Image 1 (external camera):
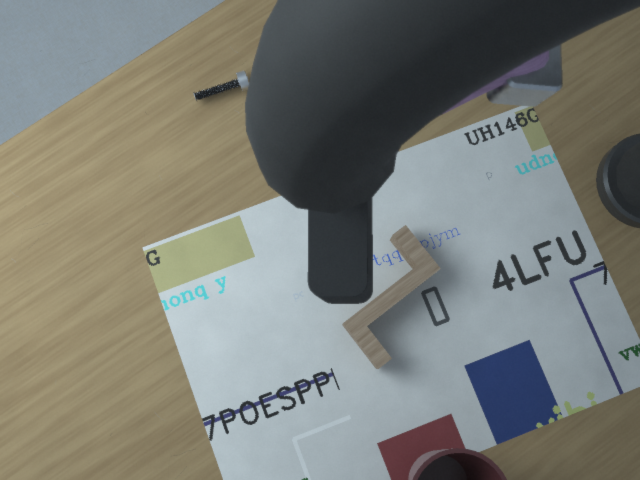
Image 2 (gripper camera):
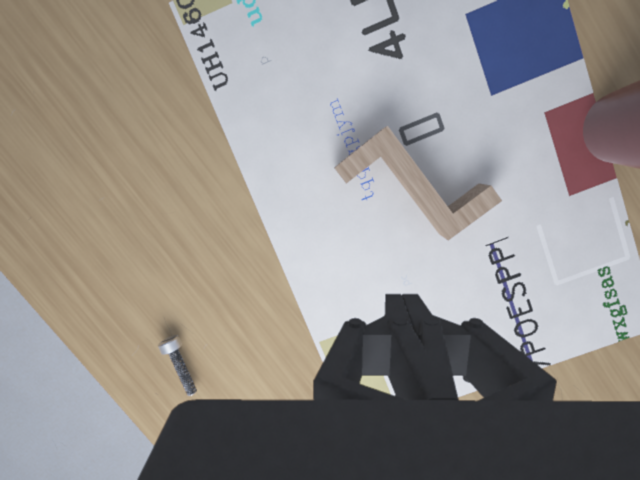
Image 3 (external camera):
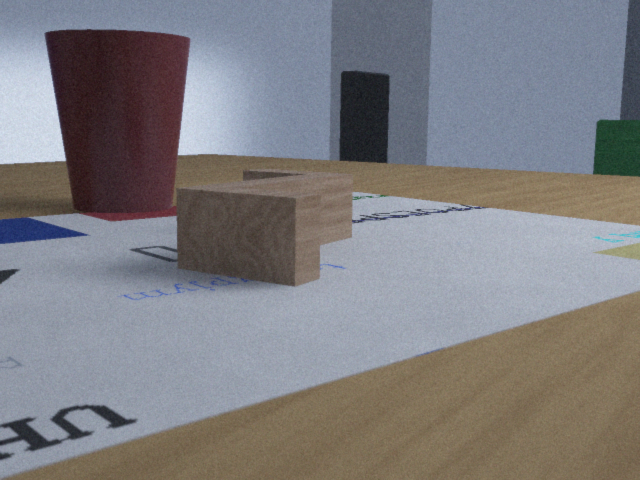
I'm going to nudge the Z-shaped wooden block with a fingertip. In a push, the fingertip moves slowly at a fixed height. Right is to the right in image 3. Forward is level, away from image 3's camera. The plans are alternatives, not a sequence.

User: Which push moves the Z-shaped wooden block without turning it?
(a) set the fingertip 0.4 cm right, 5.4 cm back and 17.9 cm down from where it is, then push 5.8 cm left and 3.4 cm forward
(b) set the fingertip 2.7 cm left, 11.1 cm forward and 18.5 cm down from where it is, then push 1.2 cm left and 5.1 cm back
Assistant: (b)

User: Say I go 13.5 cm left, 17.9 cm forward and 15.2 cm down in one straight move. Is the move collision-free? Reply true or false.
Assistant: false

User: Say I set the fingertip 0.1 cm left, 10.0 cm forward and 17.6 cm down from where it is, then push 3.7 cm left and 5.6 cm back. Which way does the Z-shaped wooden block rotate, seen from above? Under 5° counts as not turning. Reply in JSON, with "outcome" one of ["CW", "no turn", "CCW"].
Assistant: {"outcome": "no turn"}
